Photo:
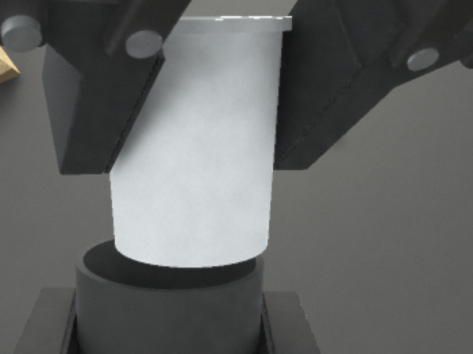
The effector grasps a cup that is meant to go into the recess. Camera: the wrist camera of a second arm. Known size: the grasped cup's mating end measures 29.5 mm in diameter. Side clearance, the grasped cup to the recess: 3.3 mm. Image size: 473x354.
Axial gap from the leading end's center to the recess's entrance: 6.5 mm
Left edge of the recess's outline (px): (83, 256)

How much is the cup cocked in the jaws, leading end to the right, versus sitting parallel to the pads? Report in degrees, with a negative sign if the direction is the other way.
4
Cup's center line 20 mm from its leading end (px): (190, 138)
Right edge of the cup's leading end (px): (266, 241)
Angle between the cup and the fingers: 48 degrees
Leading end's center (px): (191, 241)

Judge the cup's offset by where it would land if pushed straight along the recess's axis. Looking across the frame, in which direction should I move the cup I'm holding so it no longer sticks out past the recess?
To the left.

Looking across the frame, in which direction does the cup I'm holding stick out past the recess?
To the right.
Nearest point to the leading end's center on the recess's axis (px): (170, 228)
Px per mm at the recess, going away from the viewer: 1.5
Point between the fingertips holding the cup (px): (181, 124)

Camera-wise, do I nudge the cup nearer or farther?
farther

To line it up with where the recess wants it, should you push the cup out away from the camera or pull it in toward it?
Push out
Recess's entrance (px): (169, 258)
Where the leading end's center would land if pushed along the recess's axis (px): (190, 272)

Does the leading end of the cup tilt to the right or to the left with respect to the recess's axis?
Right
